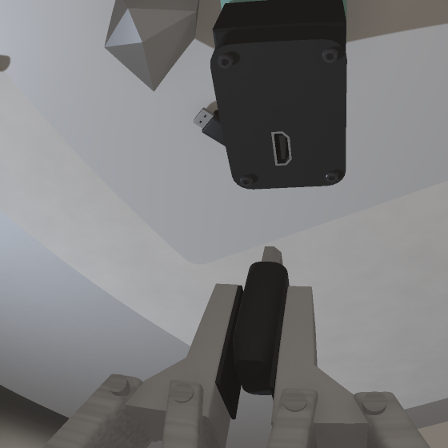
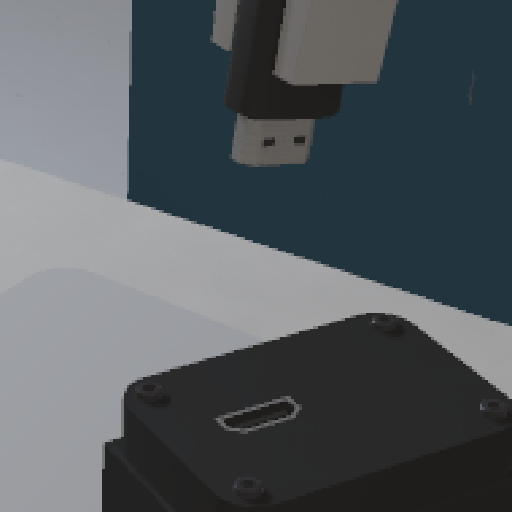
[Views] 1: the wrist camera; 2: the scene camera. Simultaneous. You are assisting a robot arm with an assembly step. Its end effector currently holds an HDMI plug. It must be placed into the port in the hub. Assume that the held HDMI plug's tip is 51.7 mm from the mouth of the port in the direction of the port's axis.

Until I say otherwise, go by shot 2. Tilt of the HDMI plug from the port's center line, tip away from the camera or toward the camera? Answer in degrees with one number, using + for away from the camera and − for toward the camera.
-10

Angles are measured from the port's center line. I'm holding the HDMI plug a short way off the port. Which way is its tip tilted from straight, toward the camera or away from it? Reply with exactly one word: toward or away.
toward

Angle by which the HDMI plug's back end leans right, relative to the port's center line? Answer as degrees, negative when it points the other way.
6
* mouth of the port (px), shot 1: [282, 148]
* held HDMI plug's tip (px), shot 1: [275, 264]
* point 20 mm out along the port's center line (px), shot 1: [279, 186]
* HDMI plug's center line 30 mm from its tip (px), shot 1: [260, 348]
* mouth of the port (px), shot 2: [261, 416]
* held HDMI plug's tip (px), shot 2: [272, 161]
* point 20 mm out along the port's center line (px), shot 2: [267, 322]
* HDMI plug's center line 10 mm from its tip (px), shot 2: [282, 104]
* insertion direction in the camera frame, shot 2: [0.02, 0.85, 0.53]
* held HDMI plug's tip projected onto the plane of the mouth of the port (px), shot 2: [255, 416]
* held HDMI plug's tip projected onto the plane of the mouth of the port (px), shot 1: [280, 150]

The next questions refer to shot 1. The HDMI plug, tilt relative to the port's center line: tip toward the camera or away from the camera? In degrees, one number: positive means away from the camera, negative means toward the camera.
10

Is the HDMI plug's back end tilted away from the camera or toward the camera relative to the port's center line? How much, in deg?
toward, 10 deg

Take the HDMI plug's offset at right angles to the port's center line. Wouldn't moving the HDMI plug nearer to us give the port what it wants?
Yes

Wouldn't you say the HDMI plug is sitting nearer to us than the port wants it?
No

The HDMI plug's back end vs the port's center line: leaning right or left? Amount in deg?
left, 6 deg
